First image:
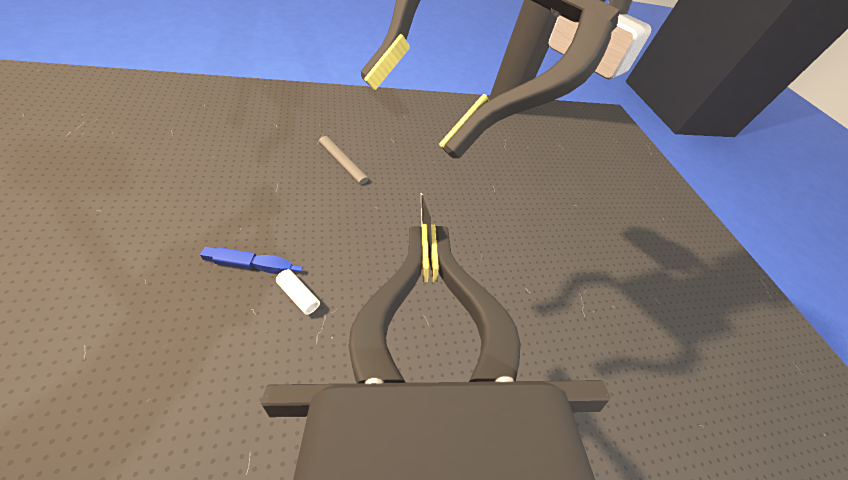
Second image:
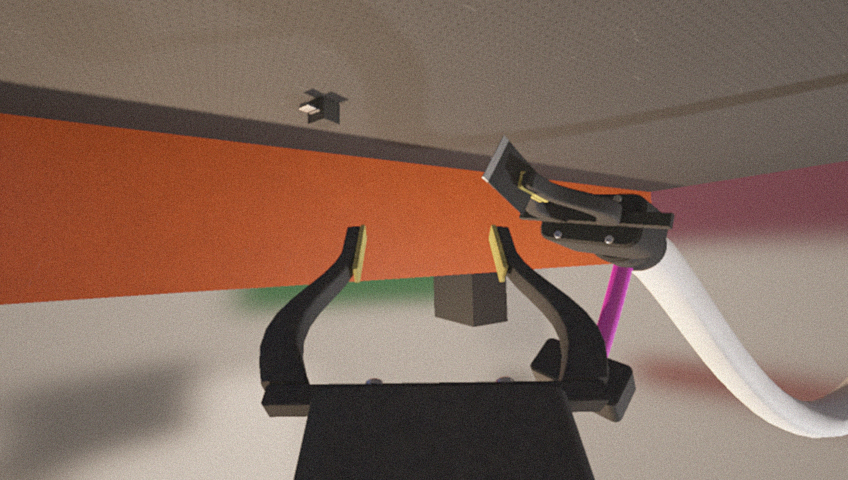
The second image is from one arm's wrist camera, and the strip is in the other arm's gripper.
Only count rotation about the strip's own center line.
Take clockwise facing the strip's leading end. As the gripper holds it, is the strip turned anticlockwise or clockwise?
Clockwise
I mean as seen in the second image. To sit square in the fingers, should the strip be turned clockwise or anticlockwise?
Anticlockwise
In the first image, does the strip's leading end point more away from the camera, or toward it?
Away
